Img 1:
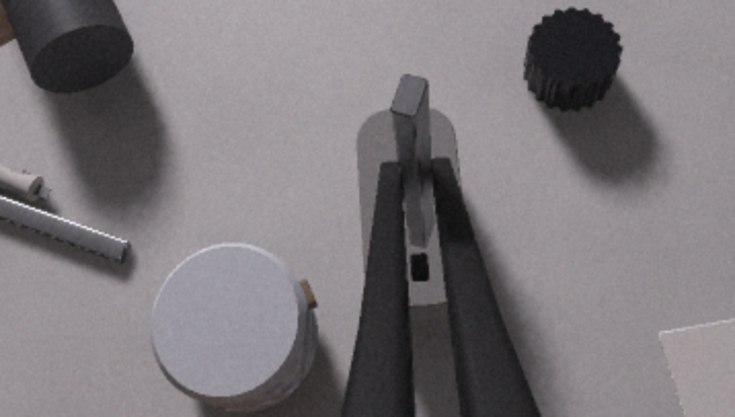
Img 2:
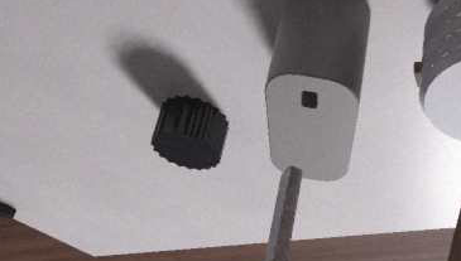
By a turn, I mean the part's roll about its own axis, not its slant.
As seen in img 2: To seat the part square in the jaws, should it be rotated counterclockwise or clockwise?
Counterclockwise
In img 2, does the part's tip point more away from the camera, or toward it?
Away
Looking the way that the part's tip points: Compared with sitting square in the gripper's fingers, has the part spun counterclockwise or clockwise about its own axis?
Clockwise
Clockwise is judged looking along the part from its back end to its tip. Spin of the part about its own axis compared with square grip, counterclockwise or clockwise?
Clockwise
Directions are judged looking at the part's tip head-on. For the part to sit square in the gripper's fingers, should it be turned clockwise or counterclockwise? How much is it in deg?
Clockwise, 23°
